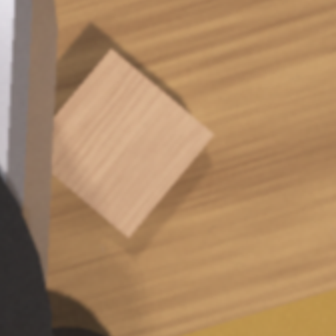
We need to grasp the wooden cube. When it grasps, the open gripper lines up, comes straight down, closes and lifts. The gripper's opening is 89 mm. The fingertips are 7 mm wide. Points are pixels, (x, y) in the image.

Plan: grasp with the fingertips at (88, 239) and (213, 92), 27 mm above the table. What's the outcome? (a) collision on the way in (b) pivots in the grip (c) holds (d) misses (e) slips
c
